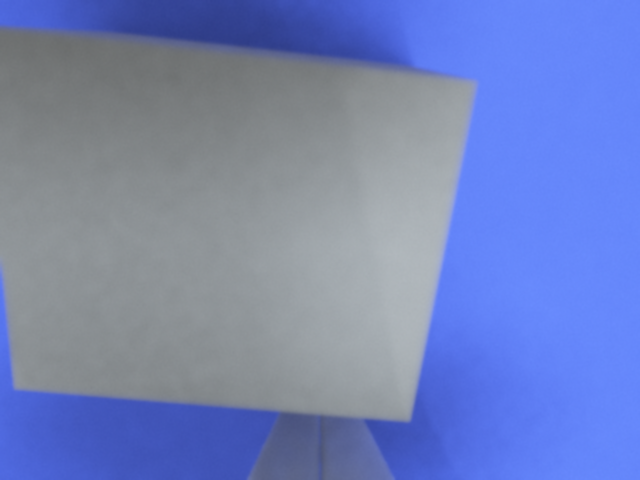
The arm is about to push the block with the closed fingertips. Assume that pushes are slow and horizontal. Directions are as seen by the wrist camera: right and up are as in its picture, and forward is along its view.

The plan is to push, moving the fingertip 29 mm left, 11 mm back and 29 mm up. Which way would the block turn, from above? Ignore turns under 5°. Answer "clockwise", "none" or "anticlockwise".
clockwise

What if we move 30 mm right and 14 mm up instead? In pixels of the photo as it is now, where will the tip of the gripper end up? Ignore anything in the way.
(491, 336)
